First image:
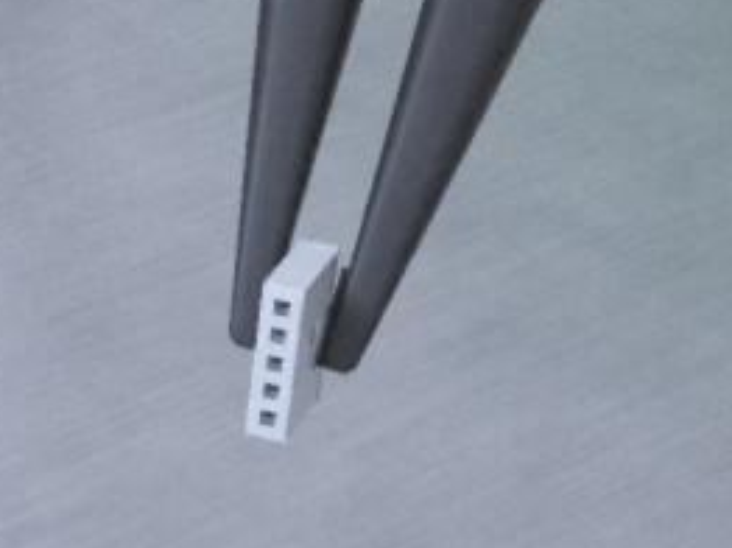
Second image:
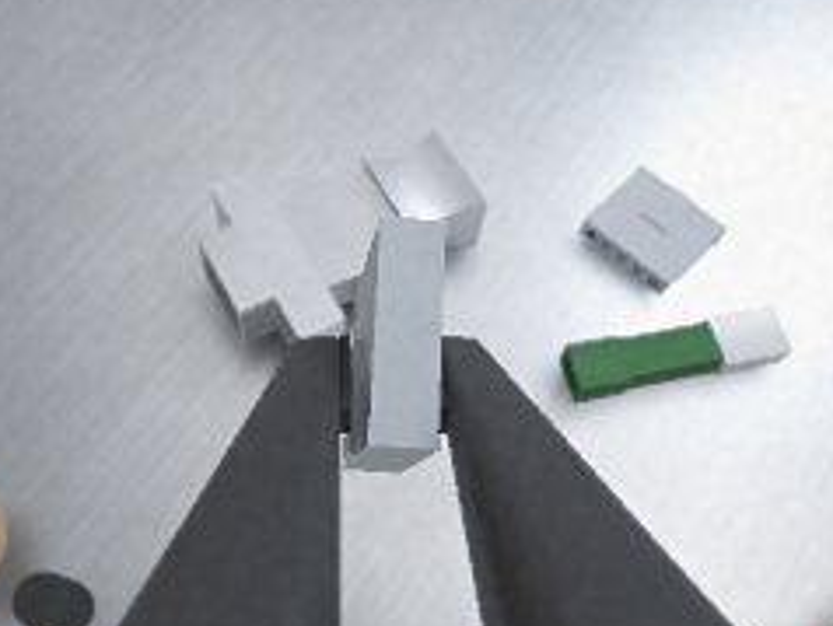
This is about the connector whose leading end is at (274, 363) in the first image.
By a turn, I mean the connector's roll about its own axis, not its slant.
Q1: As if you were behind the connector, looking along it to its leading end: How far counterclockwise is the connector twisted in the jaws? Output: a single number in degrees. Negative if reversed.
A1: -4.4
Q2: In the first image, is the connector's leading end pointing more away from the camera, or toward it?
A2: toward
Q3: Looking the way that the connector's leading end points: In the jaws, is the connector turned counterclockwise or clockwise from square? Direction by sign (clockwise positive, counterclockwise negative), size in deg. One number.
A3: 4.4
